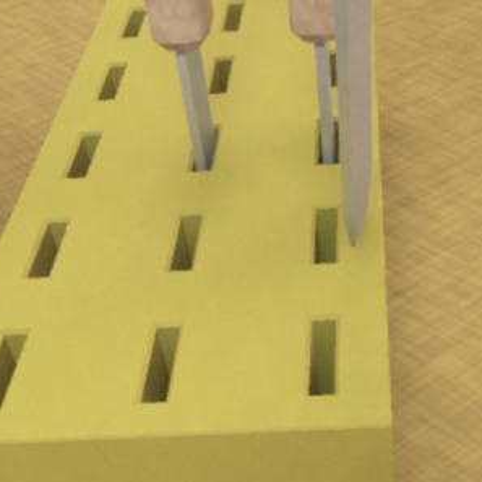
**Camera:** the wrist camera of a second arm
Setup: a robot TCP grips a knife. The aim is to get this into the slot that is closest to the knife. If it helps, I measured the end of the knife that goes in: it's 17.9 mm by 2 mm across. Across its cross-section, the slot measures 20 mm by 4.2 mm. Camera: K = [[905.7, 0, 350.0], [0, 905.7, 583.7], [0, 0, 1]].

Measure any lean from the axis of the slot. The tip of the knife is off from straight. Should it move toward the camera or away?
toward

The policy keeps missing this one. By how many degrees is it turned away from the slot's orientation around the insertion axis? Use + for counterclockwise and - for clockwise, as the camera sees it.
-11°

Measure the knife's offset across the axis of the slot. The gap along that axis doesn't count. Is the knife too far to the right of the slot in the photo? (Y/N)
Y

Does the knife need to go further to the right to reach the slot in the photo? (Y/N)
N
